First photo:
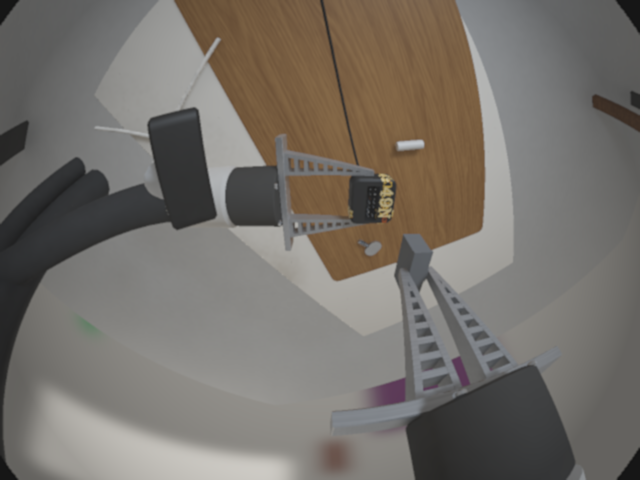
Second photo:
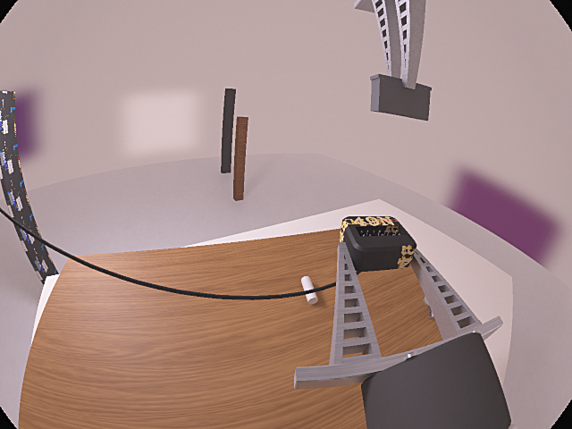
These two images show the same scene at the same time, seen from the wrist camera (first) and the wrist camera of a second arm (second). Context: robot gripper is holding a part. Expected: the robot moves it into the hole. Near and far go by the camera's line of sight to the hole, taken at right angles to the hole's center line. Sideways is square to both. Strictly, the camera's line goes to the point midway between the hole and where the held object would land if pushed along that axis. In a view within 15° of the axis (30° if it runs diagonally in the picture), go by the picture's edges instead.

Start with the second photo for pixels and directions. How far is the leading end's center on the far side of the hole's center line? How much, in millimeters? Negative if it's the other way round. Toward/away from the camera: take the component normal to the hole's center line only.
7.2

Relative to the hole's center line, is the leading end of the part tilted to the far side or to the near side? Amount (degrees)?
0 degrees
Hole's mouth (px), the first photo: (372, 204)
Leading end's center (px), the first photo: (406, 255)
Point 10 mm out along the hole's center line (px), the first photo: (375, 209)
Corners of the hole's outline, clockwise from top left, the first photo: (367, 186), (380, 186), (376, 220), (364, 220)
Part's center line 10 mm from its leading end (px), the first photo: (411, 265)
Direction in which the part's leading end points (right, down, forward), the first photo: [-0.04, -0.55, 0.83]
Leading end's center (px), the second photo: (400, 115)
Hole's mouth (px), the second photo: (381, 230)
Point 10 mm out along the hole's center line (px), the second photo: (385, 216)
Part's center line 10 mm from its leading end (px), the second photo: (401, 98)
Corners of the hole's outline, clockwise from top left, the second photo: (354, 226), (399, 225), (407, 234), (360, 236)
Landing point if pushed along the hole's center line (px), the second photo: (382, 225)
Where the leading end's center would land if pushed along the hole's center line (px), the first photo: (379, 207)
